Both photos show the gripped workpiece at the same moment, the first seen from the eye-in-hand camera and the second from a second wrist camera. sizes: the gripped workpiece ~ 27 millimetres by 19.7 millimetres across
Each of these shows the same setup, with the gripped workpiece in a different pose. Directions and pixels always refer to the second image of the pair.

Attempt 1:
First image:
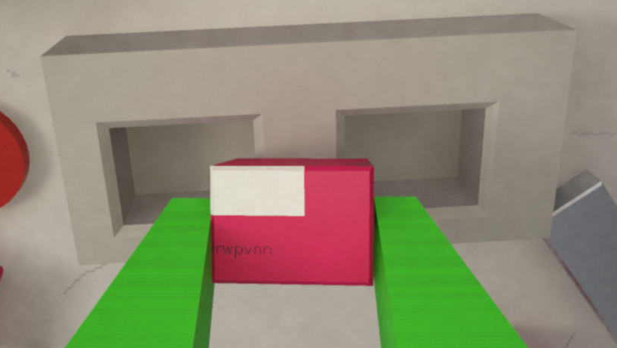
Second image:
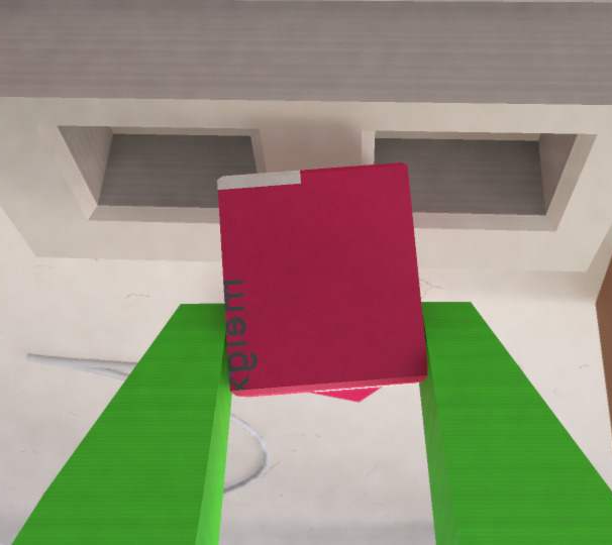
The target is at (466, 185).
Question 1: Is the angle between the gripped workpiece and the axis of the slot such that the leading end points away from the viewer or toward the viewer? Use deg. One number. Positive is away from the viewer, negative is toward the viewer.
-20
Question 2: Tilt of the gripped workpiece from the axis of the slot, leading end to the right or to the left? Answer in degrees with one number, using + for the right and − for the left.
-6
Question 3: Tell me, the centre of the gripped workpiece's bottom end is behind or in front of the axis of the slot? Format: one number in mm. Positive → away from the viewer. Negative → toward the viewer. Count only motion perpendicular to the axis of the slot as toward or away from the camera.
-6
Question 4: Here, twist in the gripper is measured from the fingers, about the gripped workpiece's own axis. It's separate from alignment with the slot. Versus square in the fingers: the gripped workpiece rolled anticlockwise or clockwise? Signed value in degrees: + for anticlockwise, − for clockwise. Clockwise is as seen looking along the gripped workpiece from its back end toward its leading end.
0
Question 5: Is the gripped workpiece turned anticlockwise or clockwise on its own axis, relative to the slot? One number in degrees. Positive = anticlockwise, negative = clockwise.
-2
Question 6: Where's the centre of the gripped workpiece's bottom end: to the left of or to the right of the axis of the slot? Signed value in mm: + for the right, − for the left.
-24
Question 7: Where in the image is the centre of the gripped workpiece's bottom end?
(312, 186)
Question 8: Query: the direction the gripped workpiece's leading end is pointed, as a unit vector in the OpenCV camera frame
[-0.08, -0.98, 0.16]

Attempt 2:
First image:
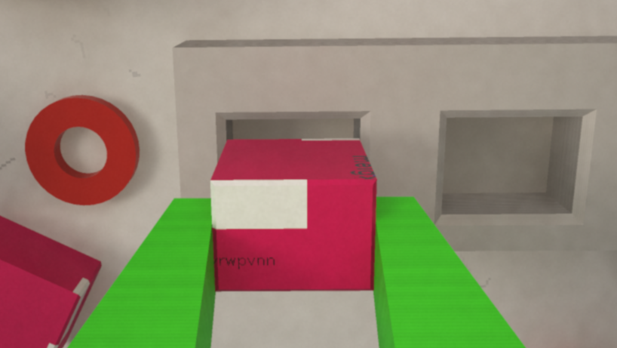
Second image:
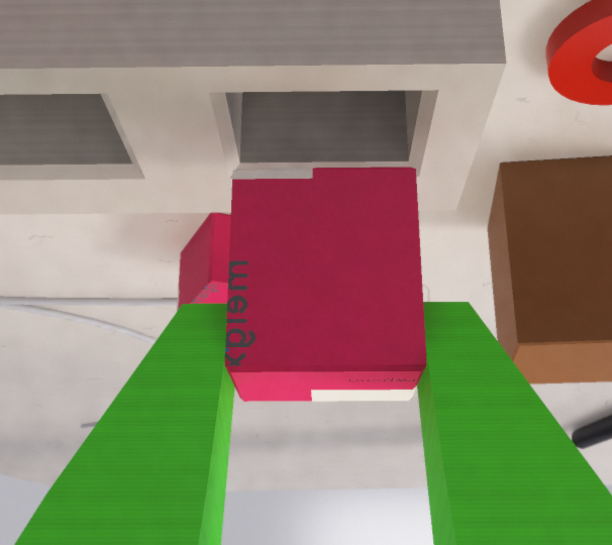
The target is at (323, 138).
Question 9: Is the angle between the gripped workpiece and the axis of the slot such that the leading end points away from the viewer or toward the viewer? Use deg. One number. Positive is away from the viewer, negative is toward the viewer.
0
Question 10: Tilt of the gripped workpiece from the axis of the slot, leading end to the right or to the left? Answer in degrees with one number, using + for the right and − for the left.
0
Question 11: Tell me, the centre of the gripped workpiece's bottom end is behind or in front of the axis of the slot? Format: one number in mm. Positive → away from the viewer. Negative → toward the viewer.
0
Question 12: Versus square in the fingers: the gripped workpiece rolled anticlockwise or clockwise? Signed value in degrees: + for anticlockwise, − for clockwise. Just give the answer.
0
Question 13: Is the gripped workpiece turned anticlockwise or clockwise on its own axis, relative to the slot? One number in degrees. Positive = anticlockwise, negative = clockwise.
0
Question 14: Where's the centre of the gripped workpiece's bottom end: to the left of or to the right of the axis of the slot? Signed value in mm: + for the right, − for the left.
0
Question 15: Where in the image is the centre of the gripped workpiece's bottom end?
(324, 195)
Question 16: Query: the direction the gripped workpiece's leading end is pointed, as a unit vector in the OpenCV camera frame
[0.00, -0.93, 0.37]

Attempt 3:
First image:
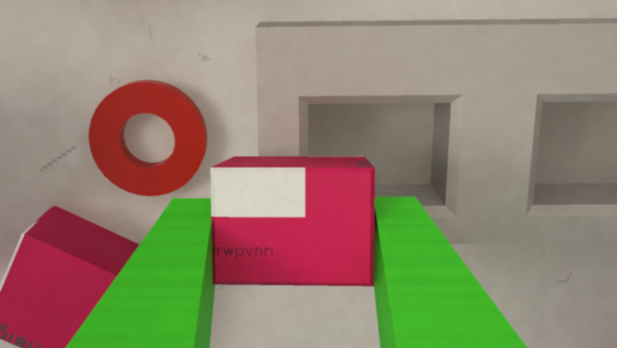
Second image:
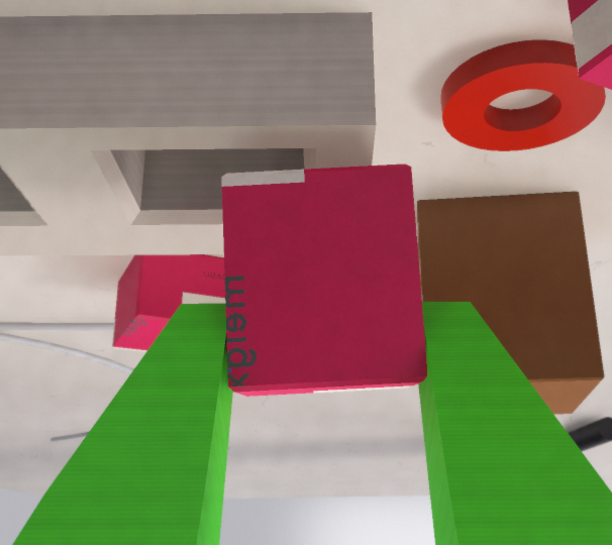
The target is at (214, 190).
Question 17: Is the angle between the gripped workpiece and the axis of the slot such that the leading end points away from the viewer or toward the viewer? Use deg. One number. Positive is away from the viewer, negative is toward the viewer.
-10
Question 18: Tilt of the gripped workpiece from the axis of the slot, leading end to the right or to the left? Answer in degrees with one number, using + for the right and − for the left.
-4
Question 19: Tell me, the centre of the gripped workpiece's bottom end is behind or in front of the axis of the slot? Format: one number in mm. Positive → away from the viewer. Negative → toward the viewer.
-10
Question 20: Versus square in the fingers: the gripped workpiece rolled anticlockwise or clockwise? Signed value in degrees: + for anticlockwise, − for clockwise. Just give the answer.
0
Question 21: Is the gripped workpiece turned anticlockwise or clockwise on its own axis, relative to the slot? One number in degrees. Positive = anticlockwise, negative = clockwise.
0
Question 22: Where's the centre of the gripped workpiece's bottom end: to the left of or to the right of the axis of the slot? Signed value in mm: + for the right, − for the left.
16
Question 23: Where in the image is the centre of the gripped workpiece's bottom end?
(316, 187)
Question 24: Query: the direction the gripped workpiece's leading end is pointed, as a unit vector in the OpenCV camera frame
[-0.05, -0.98, 0.19]

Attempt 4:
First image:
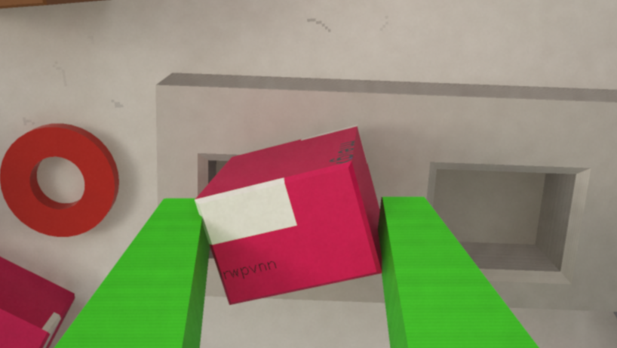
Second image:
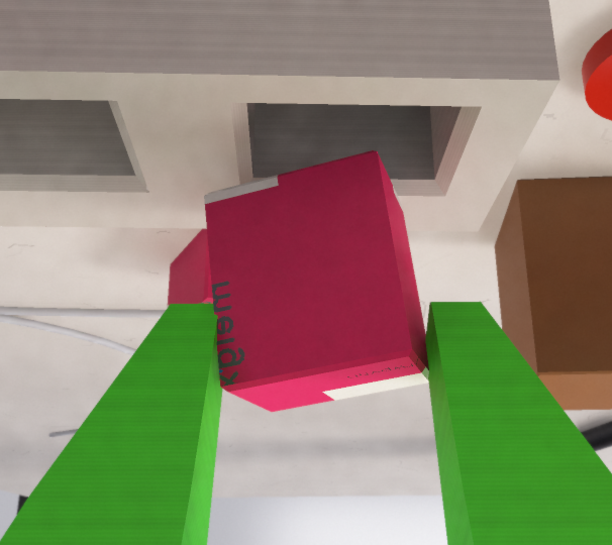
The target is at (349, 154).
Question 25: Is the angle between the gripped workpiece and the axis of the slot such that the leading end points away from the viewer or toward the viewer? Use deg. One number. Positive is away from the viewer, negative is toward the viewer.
0
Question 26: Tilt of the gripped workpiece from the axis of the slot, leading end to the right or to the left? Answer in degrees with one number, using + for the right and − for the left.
-7
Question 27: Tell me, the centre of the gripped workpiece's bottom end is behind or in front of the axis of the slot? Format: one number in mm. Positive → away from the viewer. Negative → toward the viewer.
8
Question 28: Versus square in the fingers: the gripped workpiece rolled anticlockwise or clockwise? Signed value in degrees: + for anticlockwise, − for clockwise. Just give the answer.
16
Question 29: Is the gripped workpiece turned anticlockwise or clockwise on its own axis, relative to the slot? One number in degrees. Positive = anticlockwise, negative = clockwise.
18
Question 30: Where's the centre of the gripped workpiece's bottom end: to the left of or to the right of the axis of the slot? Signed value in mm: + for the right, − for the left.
-7
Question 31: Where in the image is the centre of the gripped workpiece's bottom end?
(307, 196)
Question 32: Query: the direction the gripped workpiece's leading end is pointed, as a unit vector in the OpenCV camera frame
[-0.13, -0.93, 0.36]
